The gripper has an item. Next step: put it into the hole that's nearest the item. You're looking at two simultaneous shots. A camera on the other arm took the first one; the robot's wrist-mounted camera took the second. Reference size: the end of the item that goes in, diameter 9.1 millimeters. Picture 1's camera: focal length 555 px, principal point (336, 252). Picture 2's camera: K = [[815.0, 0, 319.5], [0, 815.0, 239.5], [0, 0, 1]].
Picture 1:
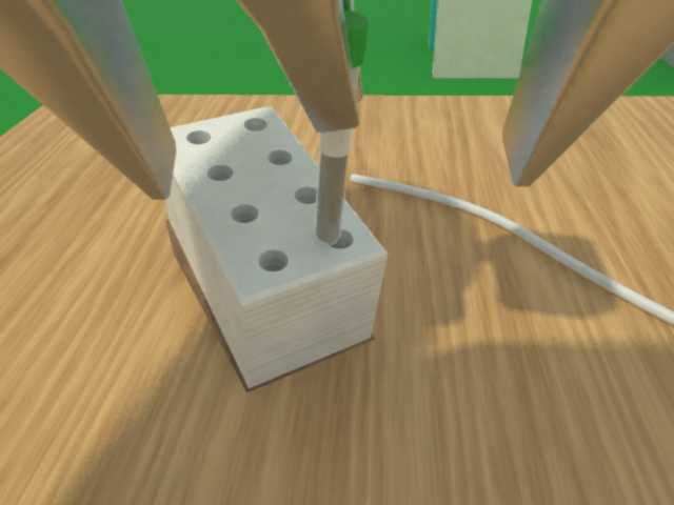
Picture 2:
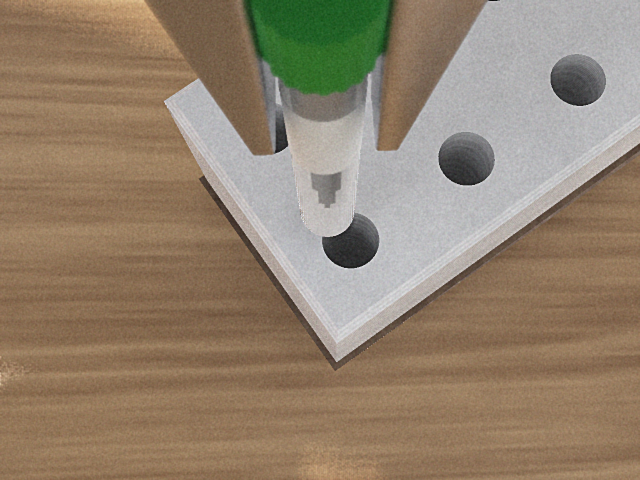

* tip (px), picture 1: (327, 236)
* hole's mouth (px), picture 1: (339, 238)
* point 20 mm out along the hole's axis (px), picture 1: (344, 195)
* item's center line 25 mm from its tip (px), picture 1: (332, 179)
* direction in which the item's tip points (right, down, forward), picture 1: [-0.07, 0.69, 0.72]
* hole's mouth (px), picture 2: (350, 240)
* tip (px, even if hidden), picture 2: (327, 211)
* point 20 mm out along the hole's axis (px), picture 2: (352, 211)
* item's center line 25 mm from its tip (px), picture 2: (325, 167)
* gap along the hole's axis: 4 mm
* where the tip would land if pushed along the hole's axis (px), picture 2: (327, 217)
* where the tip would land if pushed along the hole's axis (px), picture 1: (326, 244)

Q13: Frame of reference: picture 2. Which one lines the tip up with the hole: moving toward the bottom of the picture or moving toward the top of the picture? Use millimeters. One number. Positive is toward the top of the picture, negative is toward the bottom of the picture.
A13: -4

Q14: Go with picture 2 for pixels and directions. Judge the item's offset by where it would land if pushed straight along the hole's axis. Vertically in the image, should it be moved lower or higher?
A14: Lower

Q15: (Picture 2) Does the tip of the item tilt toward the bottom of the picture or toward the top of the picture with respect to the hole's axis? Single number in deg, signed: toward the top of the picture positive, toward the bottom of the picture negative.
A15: 0

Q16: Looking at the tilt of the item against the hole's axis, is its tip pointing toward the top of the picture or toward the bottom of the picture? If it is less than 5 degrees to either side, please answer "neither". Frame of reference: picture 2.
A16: neither

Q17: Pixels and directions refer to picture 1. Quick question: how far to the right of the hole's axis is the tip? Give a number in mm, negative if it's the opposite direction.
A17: -4
